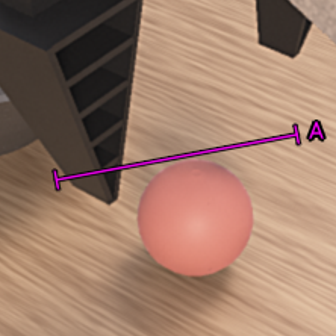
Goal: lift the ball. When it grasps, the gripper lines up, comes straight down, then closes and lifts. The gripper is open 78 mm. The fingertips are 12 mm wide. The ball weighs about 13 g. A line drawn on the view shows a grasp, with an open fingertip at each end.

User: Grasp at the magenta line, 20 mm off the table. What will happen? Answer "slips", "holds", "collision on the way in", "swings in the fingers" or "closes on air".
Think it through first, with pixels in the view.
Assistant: Open fingertips: (56, 179) and (296, 134)
Way in: clear.
Between the pads: nothing. They close 3 mm to the side of it.
Answer: closes on air
